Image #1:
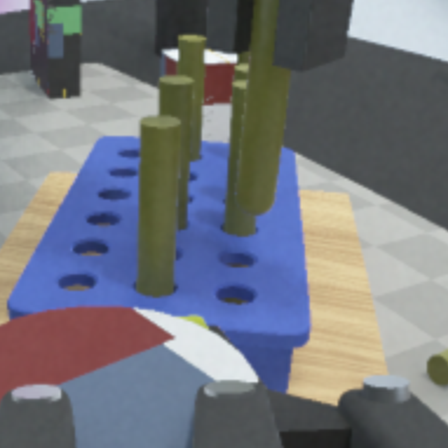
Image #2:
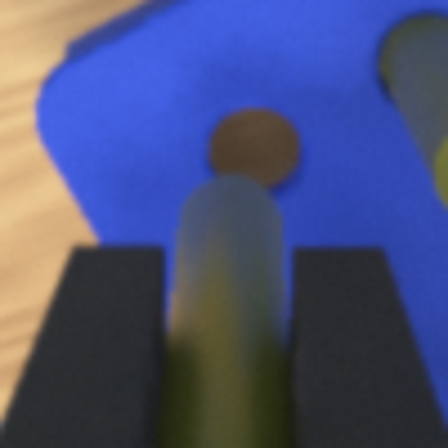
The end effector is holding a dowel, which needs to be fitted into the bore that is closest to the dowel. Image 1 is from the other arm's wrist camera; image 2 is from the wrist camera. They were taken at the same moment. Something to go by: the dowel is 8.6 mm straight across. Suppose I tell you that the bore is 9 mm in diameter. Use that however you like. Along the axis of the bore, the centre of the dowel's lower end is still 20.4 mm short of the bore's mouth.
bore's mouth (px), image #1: (235, 293)
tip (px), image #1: (253, 214)
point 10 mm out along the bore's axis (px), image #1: (238, 253)
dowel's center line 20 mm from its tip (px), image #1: (263, 125)
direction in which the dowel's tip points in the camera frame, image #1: [-0.04, 0.84, 0.55]
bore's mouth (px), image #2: (255, 154)
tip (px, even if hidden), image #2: (230, 212)
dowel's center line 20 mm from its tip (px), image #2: (228, 286)
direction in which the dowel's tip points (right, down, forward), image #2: [0.04, -0.24, 0.97]
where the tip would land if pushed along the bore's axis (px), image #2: (224, 152)
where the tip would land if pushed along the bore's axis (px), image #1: (245, 297)
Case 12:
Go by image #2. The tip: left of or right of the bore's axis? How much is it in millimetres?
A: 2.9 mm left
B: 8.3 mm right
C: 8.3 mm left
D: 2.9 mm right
A
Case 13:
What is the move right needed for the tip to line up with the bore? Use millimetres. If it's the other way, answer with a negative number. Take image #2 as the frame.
2.9
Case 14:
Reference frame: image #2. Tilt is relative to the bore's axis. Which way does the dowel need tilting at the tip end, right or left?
Left
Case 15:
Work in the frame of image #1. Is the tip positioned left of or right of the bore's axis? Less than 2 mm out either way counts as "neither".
right
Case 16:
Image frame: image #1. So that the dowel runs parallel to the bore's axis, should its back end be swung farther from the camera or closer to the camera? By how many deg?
1° farther
